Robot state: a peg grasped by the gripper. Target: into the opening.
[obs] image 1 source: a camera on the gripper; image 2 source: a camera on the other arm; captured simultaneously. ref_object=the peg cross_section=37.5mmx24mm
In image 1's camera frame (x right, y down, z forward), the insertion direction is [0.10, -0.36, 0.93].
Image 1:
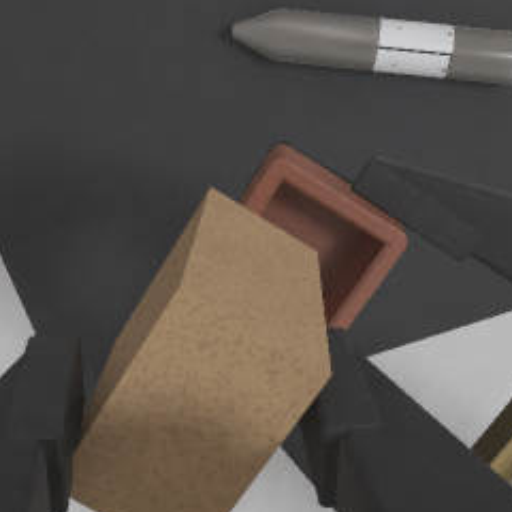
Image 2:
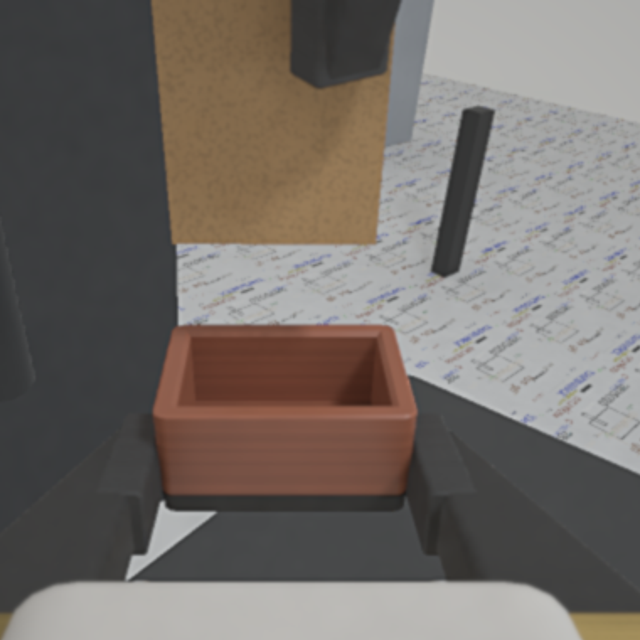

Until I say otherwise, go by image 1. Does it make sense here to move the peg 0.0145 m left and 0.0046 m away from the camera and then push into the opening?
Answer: No. That move goes the wrong way. Move the peg 0.0145 m right and 0.0046 m away from the camera. Then push it straight in.

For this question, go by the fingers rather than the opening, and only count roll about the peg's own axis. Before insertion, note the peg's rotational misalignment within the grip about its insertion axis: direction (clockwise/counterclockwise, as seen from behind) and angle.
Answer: Clockwise, 31.7°

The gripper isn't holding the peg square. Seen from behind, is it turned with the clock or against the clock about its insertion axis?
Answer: It's turned with the clock.
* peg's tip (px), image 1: (213, 297)
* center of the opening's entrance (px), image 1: (284, 287)
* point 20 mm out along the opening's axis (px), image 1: (283, 319)
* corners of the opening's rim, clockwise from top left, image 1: (282, 181), (386, 245), (286, 384), (188, 327)
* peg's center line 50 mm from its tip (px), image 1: (190, 413)
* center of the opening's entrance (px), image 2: (284, 365)
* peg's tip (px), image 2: (274, 220)
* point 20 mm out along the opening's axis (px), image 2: (284, 272)
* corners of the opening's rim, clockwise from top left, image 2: (190, 332), (377, 332), (393, 403), (176, 403)
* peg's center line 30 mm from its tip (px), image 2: (275, 54)
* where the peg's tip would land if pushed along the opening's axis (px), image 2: (274, 328)
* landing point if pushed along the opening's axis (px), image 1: (222, 259)

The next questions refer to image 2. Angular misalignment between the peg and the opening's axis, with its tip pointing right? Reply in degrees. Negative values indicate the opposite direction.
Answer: -0.1
